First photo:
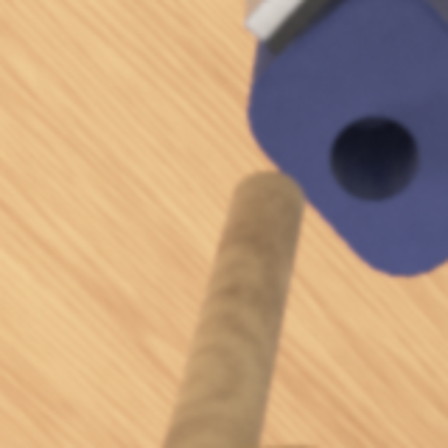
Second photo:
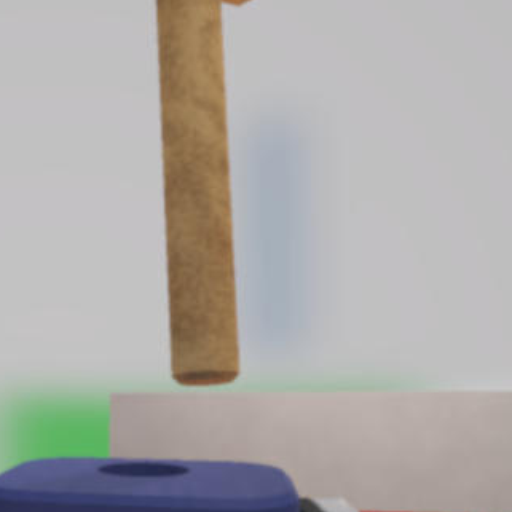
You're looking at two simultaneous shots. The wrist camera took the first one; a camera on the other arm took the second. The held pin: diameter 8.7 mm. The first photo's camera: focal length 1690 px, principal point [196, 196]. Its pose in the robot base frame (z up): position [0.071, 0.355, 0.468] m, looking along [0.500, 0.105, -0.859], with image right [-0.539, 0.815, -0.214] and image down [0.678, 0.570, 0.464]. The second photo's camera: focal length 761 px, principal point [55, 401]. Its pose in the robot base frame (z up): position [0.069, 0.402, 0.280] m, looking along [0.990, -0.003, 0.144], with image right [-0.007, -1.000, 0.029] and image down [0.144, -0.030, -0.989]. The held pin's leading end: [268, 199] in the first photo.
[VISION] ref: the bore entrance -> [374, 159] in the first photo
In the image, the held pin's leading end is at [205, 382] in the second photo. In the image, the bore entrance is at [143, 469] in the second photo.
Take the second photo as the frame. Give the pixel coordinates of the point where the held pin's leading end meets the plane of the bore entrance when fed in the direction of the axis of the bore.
[205, 458]
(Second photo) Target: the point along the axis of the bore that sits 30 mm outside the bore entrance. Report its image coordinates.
[143, 212]
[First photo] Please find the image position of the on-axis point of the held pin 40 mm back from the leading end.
[223, 394]
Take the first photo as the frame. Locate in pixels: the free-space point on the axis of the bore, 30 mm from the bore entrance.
[382, 248]
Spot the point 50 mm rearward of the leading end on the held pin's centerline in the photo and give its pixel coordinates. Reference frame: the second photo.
[188, 17]
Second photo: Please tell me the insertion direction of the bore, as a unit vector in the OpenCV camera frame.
[0.00, 1.00, 0.06]
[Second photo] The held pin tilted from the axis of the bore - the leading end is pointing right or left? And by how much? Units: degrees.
right, 3°
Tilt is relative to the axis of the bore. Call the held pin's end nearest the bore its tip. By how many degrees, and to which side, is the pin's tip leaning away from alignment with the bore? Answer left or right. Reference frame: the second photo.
3 degrees, right
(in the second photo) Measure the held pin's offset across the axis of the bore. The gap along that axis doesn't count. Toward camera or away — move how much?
10.1 mm toward the camera.
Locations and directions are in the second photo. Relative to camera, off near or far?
Far
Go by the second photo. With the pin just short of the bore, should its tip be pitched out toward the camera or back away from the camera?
Back away from the camera
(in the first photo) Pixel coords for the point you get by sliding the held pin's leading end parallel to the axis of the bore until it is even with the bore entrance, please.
[271, 172]
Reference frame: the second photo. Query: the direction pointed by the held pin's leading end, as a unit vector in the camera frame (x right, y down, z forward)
[0.03, 0.99, -0.10]
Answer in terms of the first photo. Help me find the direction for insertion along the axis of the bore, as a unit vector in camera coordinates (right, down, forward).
[0.07, -0.33, 0.94]
